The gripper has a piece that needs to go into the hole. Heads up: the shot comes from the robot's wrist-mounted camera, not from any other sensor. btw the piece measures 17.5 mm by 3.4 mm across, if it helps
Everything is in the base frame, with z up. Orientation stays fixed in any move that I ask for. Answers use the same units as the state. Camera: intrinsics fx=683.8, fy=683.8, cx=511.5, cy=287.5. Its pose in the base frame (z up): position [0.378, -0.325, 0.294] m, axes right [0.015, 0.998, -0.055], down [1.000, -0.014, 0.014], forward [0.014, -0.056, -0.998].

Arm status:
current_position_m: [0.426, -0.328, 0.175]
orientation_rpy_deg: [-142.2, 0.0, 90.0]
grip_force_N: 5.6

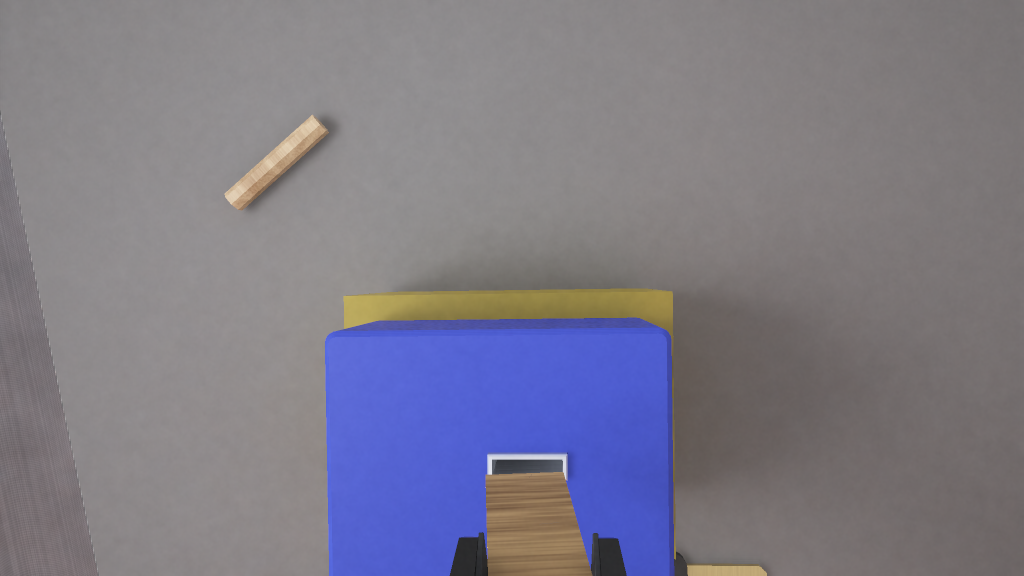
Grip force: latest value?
5.6 N
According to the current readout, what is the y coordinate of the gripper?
-0.328 m
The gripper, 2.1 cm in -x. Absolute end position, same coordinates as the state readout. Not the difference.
[0.405, -0.328, 0.175]
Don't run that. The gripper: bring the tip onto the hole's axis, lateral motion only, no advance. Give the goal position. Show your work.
Now at [0.426, -0.328, 0.175]
Move by [0.004, 0.000, 0.000]
x: 0.426 + 0.004 = 0.430
y: -0.328 + 0.000 = -0.328
z: 0.175 + 0.000 = 0.175
Answer: [0.430, -0.328, 0.175]
